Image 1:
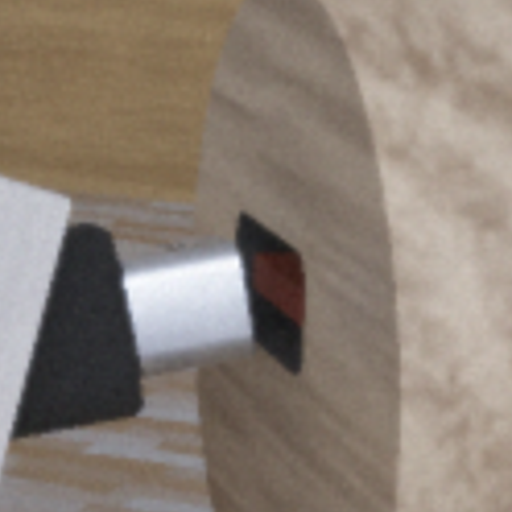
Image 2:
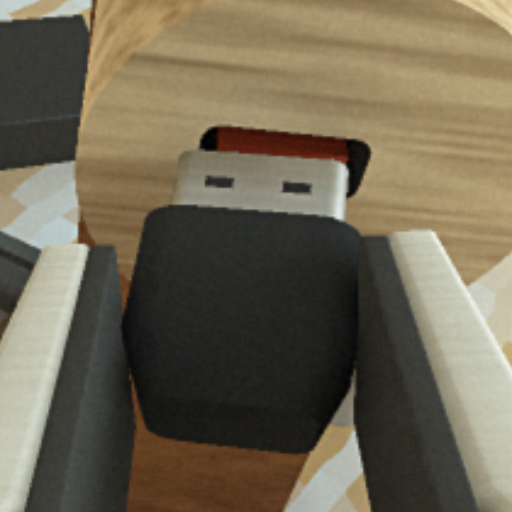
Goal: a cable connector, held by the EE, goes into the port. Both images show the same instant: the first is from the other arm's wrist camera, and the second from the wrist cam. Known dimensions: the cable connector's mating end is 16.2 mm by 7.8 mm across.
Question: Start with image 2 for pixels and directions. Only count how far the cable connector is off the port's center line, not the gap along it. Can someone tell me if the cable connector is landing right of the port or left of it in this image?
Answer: It's landing left of it.
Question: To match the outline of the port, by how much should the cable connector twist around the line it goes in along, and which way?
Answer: Clockwise, 11°.
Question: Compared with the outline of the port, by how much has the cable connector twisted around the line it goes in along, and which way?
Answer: Anticlockwise, 11°.
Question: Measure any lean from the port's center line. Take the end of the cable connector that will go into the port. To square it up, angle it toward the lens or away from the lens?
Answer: Away from the lens
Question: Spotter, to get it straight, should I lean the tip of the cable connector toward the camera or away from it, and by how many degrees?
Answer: Away from the camera, 8°
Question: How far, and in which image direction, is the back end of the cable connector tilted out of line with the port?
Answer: 9° to the left
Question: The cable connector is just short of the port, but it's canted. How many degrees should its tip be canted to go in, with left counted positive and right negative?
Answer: +9°
